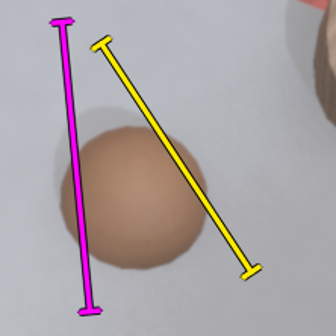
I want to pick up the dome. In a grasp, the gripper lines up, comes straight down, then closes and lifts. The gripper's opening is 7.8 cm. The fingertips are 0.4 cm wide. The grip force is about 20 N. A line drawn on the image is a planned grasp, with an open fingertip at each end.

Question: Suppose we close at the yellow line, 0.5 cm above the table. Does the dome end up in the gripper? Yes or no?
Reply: No
